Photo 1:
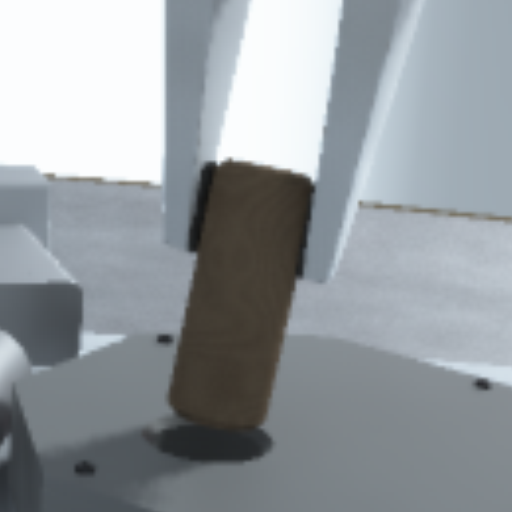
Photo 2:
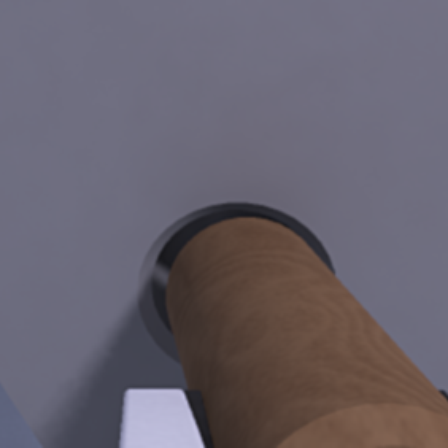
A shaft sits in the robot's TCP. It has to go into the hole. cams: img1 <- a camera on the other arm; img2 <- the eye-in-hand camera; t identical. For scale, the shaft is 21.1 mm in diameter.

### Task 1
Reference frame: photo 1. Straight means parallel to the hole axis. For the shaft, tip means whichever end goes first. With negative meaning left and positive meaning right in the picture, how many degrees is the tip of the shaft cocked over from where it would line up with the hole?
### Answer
-6.3°
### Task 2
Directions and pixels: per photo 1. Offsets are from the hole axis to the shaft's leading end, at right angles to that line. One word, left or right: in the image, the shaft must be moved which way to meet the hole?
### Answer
left
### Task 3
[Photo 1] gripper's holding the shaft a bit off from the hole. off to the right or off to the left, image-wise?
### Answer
to the right
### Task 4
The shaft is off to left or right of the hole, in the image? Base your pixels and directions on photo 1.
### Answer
Right
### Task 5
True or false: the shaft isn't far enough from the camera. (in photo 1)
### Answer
False
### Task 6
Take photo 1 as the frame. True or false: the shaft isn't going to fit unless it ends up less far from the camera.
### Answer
True
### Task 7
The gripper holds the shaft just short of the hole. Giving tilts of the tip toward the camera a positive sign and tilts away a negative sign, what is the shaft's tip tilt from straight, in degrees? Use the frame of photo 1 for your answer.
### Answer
+8.7°
